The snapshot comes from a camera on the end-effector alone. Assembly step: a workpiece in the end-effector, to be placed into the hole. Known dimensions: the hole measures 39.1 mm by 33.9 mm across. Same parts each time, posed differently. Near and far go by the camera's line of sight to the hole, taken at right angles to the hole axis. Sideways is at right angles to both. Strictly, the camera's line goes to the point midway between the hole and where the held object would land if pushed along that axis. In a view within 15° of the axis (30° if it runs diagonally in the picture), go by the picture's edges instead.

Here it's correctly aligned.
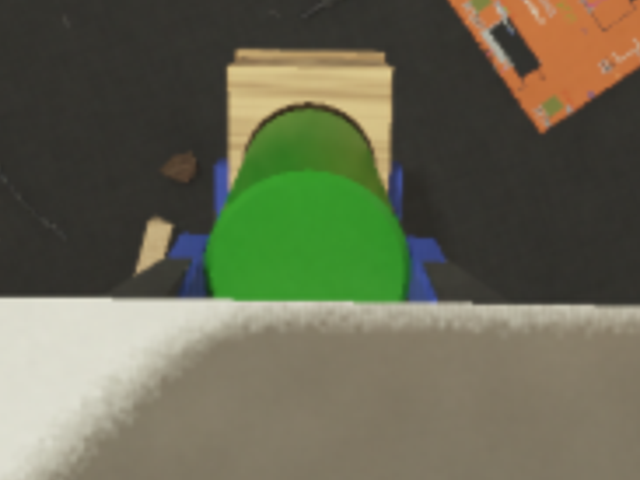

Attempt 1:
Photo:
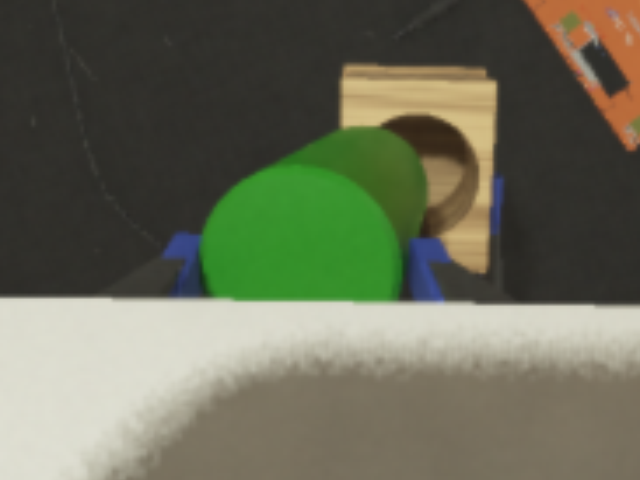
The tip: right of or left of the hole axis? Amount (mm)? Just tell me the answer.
left, 13.4 mm

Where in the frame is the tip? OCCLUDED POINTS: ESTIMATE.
(362, 190)

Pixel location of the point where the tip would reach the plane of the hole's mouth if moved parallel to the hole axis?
(364, 177)

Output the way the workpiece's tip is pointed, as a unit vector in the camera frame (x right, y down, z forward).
[0.15, -0.19, 0.97]

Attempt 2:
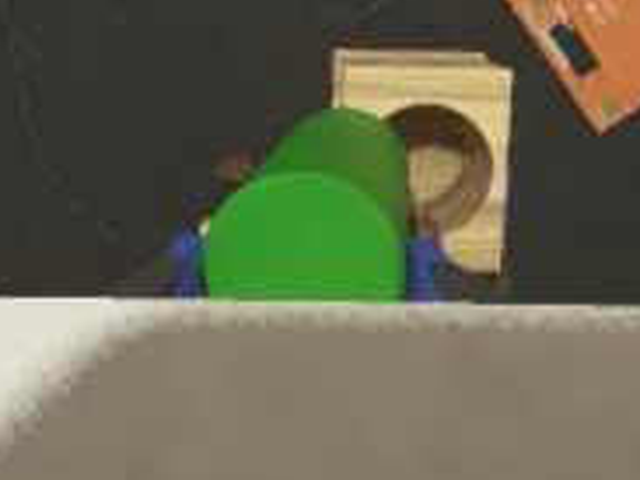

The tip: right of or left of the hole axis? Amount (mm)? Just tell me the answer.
left, 20.1 mm

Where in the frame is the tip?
(344, 172)

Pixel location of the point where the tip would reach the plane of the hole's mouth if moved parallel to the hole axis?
(343, 170)

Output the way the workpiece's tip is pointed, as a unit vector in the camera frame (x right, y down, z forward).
[0.09, -0.24, 0.97]

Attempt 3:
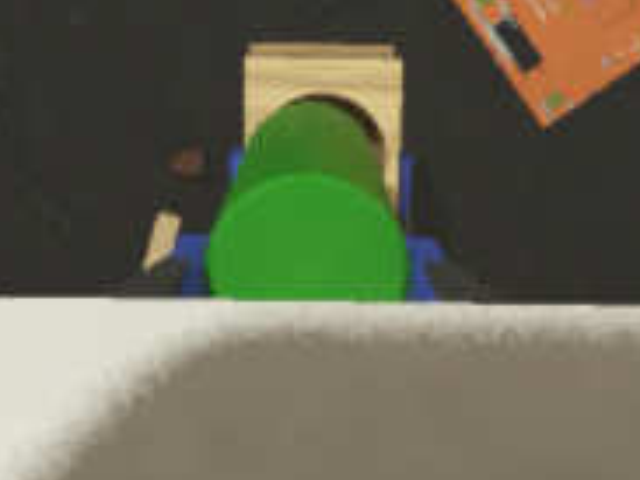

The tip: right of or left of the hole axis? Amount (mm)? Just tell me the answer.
left, 3.2 mm

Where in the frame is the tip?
(309, 167)

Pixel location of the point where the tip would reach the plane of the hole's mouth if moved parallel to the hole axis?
(309, 157)

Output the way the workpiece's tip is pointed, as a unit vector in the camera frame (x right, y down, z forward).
[-0.01, -0.26, 0.97]

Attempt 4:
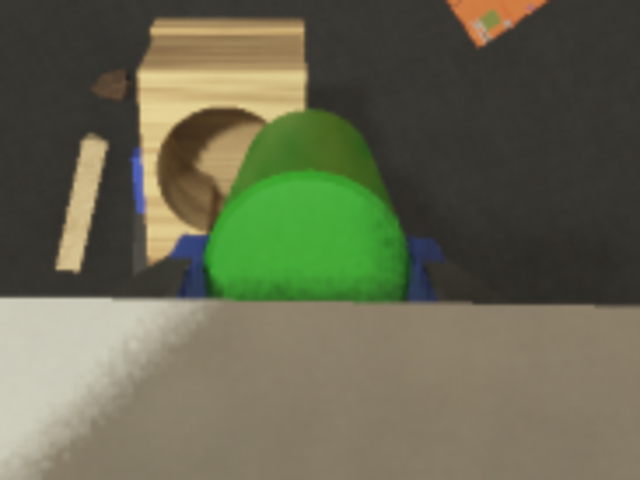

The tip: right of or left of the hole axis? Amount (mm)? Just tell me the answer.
right, 20.7 mm

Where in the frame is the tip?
(308, 174)

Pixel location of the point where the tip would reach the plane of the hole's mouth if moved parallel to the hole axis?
(307, 168)

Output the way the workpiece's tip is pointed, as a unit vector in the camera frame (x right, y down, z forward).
[-0.01, -0.24, 0.97]

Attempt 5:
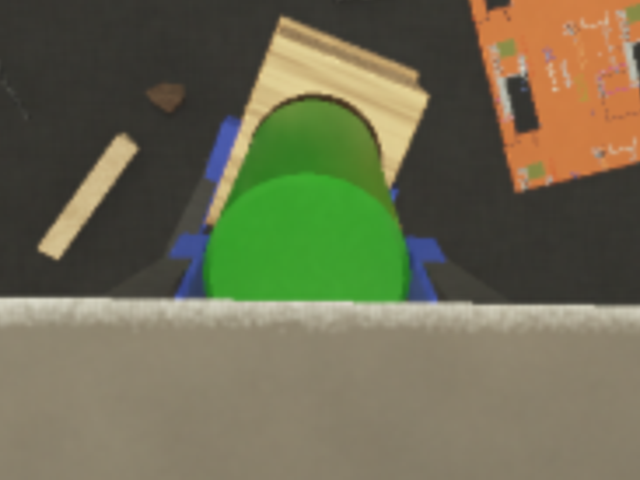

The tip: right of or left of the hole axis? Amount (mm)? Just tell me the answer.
left, 0.4 mm

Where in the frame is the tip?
(312, 165)

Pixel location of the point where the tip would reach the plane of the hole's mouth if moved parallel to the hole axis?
(313, 160)

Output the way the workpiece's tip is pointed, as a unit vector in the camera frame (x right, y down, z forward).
[0.00, -0.27, 0.96]

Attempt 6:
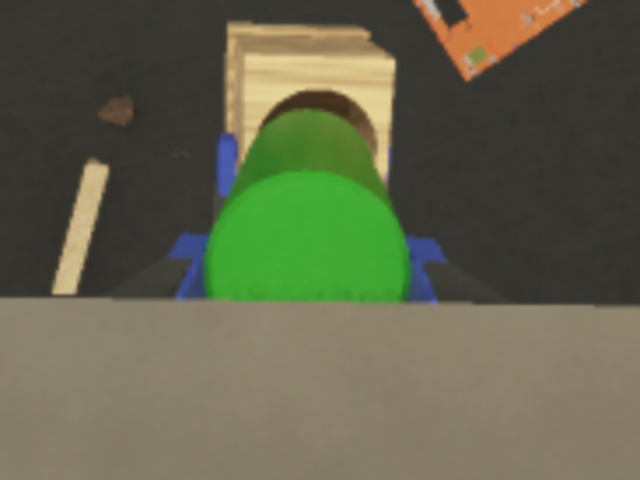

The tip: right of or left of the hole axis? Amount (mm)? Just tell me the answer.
left, 4.7 mm

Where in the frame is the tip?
(308, 174)

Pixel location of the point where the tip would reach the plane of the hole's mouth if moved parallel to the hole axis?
(295, 147)

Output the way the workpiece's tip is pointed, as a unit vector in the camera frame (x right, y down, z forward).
[-0.01, -0.24, 0.97]

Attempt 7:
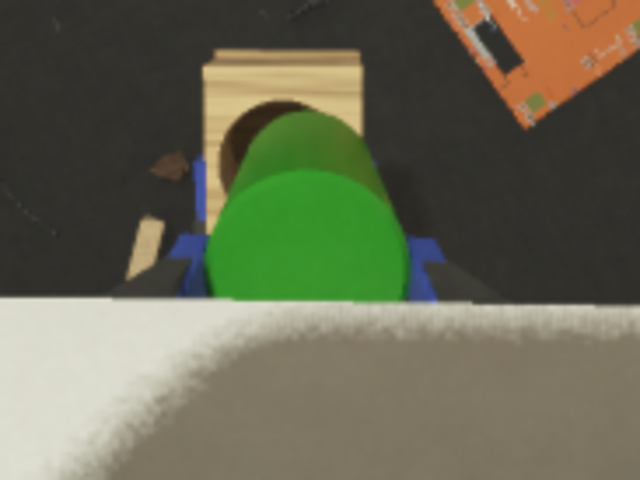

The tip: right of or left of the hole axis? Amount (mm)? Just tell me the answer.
right, 6.6 mm

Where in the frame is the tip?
(308, 176)

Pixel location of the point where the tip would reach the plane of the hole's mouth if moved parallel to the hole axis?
(308, 166)

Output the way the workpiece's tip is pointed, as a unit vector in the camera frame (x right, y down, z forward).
[-0.01, -0.23, 0.97]
